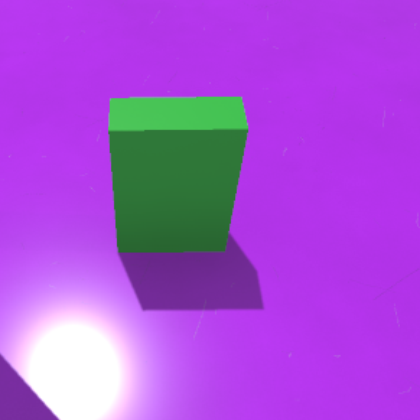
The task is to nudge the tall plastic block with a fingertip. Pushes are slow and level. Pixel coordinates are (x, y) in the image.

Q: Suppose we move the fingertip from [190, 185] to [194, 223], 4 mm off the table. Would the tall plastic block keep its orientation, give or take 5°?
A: No.
